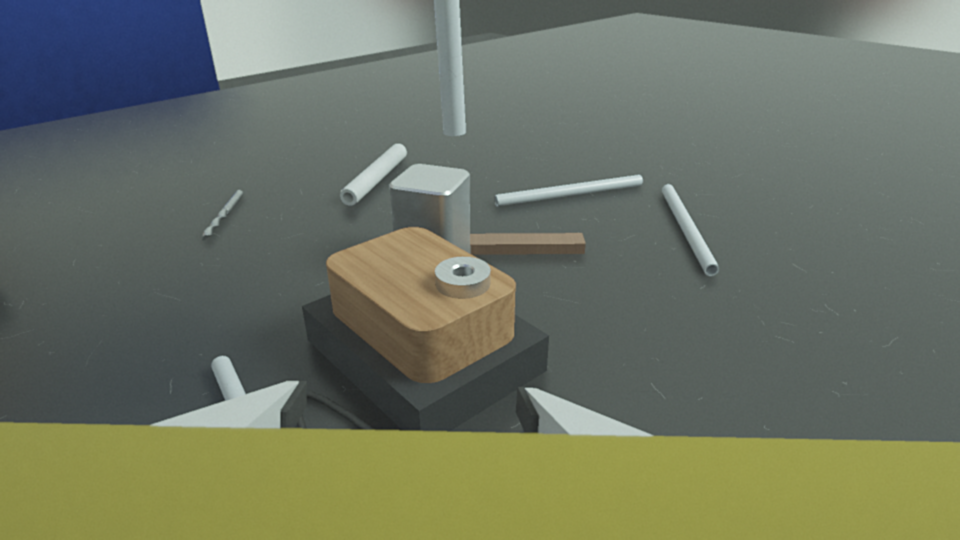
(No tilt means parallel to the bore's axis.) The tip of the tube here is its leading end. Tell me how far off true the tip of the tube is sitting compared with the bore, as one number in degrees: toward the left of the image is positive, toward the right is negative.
-2°
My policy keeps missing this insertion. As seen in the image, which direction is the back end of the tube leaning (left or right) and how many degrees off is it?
Left, 2 degrees
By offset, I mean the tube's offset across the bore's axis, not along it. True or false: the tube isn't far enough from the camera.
True
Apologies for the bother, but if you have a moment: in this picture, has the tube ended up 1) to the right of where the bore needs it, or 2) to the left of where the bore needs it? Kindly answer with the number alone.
2
